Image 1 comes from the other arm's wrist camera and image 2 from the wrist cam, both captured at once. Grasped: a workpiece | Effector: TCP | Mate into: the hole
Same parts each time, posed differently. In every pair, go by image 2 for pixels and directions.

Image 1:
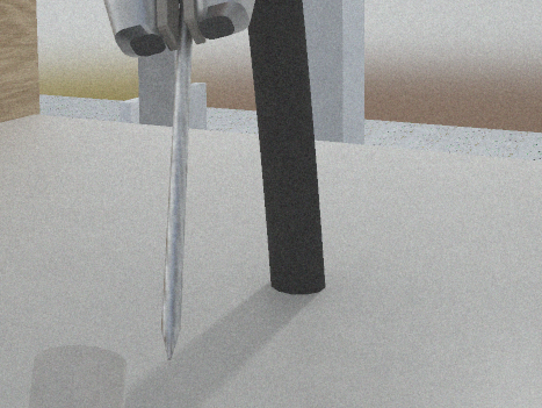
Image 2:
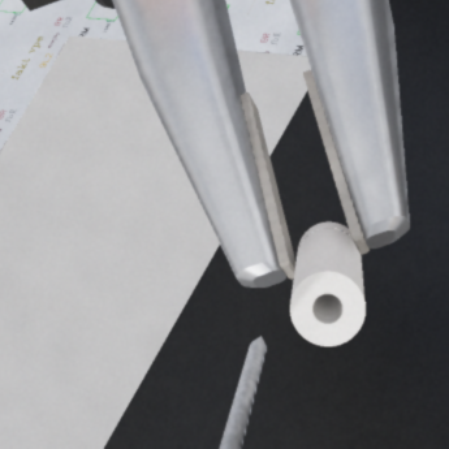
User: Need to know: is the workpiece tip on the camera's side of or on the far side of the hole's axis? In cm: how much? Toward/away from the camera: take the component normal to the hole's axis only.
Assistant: far side, 0.52 cm
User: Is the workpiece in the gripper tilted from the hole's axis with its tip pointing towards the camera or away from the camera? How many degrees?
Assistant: towards, 2 degrees

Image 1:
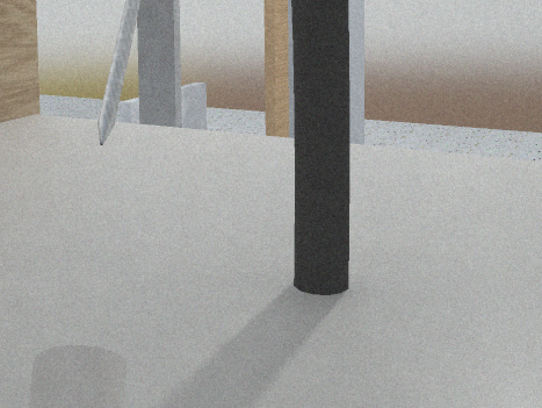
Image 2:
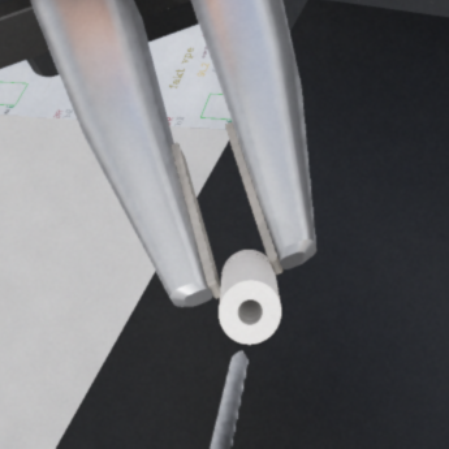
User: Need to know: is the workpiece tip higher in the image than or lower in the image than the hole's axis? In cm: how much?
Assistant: higher, 0.22 cm
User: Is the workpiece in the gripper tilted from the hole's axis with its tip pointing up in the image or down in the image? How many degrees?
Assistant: up, 5 degrees

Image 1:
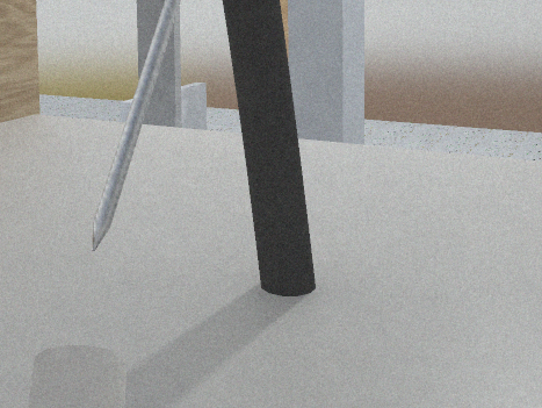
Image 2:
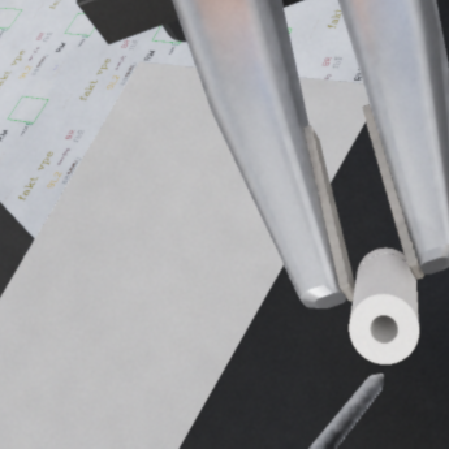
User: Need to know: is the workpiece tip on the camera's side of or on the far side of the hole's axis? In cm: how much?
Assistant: far side, 0.10 cm
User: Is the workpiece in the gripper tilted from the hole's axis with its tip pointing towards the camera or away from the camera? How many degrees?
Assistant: away, 1 degree

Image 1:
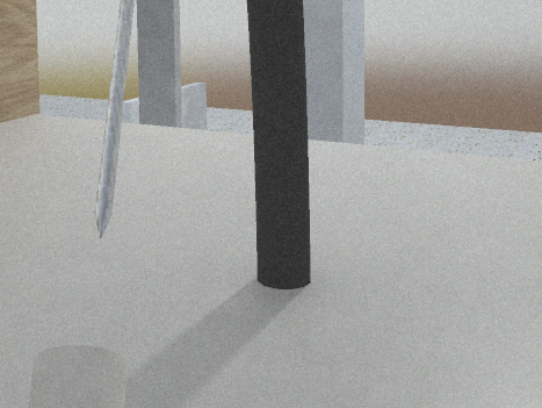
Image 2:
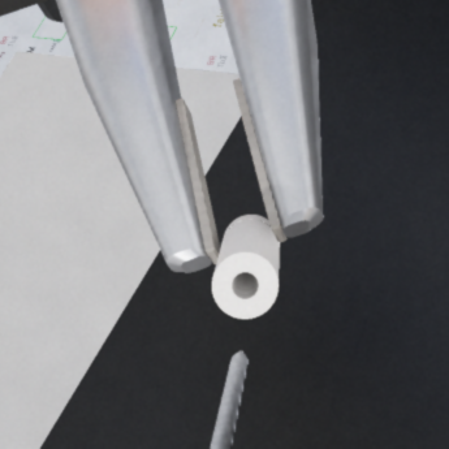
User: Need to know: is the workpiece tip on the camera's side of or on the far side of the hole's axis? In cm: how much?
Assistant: far side, 0.38 cm
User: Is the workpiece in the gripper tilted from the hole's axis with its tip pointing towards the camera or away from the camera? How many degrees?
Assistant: towards, 1 degree

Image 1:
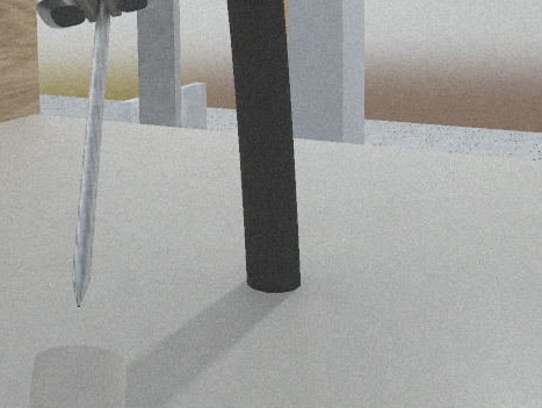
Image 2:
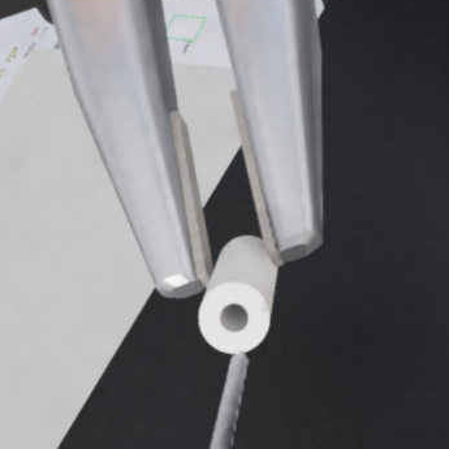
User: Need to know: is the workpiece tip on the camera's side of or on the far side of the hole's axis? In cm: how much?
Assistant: far side, 0.15 cm
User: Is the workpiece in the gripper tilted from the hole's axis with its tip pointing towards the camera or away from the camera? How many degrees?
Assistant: 0 degrees
